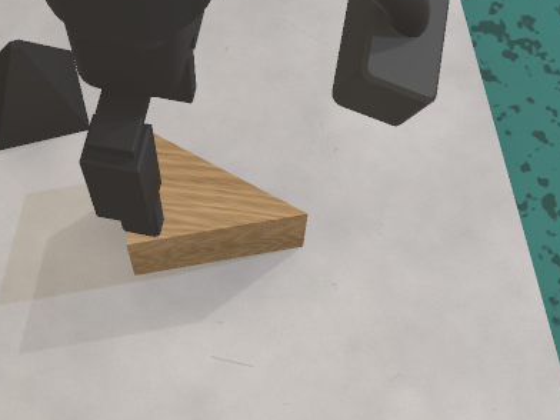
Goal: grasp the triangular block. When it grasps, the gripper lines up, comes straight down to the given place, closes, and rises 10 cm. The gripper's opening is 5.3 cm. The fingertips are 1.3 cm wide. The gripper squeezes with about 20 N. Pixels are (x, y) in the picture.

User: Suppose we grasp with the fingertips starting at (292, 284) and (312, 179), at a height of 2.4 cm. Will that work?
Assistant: Yes
